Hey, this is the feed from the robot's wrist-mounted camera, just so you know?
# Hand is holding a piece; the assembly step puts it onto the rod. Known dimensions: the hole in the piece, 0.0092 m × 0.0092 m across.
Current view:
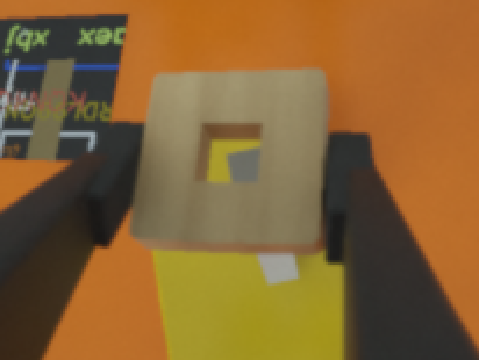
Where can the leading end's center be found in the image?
(238, 168)
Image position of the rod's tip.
(252, 169)
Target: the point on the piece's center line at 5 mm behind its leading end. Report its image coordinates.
(230, 155)
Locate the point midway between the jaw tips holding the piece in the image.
(238, 150)
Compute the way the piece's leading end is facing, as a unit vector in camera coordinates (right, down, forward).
[0.16, 0.56, 0.81]
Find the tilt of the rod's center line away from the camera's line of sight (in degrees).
24
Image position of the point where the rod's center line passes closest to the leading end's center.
(248, 155)
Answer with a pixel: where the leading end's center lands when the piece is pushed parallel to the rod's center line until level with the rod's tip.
(242, 181)
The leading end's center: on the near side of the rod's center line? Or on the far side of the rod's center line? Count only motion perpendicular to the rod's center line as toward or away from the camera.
Near side
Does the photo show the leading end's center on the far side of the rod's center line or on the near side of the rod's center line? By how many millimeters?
1.6 mm to the near side
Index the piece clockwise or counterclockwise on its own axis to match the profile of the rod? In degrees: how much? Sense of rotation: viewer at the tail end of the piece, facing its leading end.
16° counterclockwise
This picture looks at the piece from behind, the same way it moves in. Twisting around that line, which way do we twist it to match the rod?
Counterclockwise.
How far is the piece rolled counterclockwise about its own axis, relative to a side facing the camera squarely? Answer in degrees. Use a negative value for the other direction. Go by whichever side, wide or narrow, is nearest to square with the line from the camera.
-33
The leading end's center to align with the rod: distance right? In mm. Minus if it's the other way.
+2.1
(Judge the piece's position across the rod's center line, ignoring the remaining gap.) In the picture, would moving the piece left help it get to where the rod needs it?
No
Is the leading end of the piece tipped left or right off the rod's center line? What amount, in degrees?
5° right
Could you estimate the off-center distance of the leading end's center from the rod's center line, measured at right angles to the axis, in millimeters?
2.6
